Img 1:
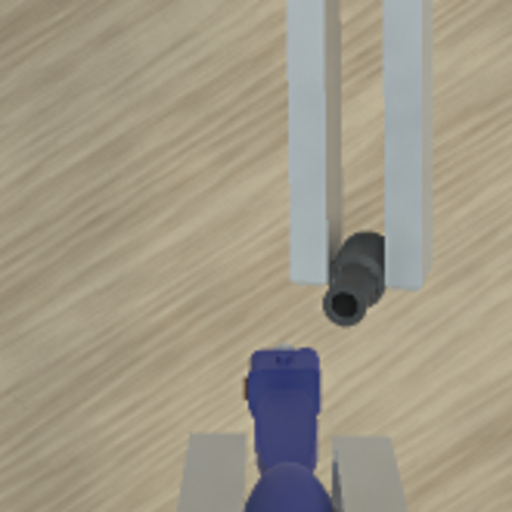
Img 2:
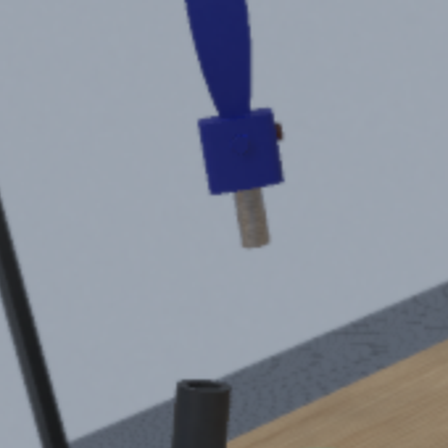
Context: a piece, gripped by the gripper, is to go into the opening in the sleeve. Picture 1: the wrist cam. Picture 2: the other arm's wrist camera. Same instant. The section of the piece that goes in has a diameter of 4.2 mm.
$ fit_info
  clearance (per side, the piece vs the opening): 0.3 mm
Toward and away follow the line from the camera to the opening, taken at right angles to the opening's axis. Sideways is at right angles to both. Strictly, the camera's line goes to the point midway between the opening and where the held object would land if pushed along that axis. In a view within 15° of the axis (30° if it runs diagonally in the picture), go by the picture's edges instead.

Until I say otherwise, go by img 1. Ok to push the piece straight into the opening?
Not yet. Swing the piece's tail end 9° left and 14° to the far side, pivoting on its tip. Move the piece 5.1 mm right and 2.5 mm to the near side. Then push it straight in.
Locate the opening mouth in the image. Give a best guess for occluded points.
x=344, y=306
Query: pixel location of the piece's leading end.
x=284, y=355
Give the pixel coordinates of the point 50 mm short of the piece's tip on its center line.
x=287, y=476
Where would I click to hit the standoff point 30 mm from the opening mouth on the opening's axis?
x=305, y=385
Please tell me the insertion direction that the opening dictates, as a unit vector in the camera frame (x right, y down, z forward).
[0.18, -0.20, 0.96]
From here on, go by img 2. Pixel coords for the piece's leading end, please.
x=256, y=244
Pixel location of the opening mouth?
x=204, y=385
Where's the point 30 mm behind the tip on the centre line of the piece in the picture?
x=221, y=38
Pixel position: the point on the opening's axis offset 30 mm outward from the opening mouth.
x=222, y=175
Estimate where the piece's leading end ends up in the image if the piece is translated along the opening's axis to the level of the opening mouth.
x=243, y=388
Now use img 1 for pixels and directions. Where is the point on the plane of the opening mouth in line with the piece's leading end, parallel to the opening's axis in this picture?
x=312, y=303
